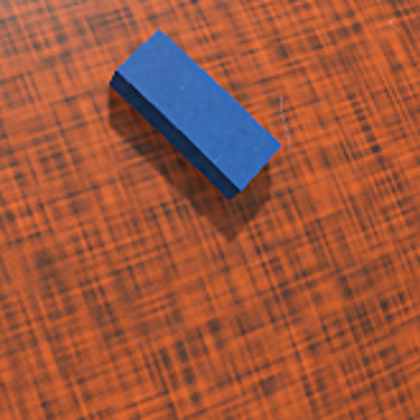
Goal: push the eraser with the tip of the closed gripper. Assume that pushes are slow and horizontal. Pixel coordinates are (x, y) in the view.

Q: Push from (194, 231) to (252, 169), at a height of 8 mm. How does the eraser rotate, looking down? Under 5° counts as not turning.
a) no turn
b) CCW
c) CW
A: b
